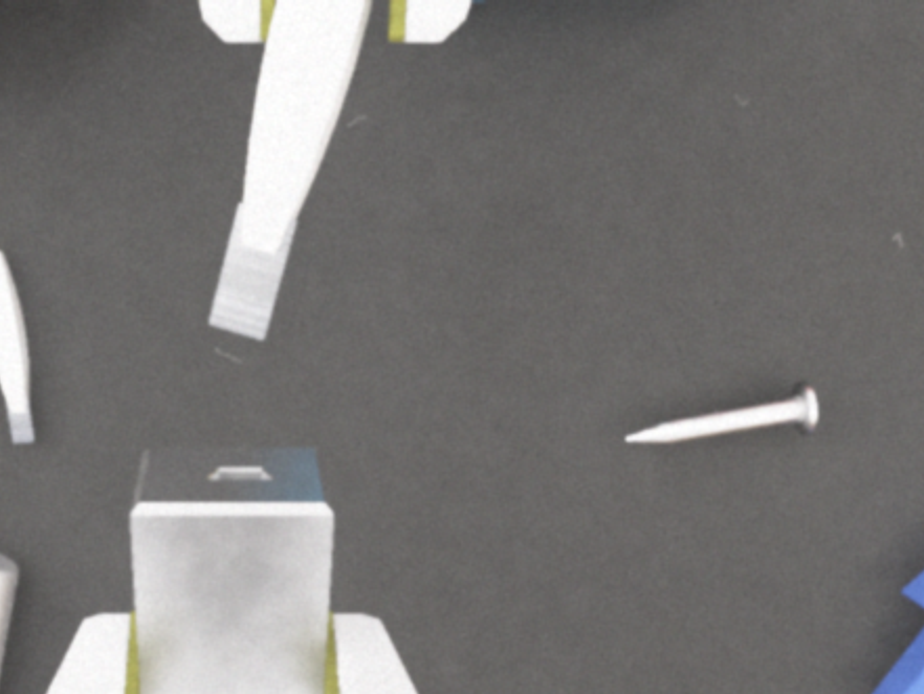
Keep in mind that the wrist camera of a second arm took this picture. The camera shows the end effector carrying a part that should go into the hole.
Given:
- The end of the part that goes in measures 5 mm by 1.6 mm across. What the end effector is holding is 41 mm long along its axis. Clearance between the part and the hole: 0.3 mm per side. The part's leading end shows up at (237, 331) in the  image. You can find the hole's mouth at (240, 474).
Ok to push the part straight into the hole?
No. Swing the part's tail end 15.3° left and 9.9° closer to the camera, pivoting on its leading end. Twist it 11.7° counterclockwise, as seen from its tail end. Move the part 5 mm closer to the camera. Then slide it straight in.
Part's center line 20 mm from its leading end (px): (304, 82)
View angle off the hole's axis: 67.5°
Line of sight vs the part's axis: 85.2°
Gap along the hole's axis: 11 mm
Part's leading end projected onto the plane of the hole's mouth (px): (237, 452)
